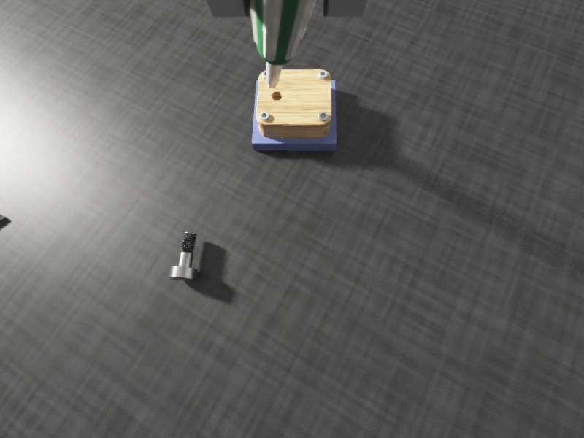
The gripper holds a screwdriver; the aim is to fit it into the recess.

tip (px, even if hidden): x=272, y=82
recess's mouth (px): x=276, y=95
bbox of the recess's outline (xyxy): [271, 91, 282, 100]
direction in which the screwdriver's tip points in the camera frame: [-0.09, -0.25, 0.96]
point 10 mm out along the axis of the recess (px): x=275, y=84
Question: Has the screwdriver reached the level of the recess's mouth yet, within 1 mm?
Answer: no
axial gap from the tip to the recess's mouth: 16.0 mm
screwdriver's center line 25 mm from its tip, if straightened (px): x=267, y=46
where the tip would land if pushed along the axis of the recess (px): x=274, y=100
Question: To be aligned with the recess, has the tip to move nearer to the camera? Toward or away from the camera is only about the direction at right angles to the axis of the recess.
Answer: no
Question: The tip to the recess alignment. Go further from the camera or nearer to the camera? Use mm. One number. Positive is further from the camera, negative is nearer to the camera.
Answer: 3.4
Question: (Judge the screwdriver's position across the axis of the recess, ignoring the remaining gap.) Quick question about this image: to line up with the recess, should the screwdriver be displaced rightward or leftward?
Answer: It should be displaced rightward.
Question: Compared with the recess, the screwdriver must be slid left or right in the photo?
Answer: Right
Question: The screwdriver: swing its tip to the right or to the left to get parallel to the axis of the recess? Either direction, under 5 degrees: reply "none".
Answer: none
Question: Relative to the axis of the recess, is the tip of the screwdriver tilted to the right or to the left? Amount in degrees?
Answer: 3 degrees left
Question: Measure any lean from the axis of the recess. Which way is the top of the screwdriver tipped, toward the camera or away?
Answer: toward
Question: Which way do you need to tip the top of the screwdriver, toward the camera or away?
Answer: away
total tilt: 33 degrees
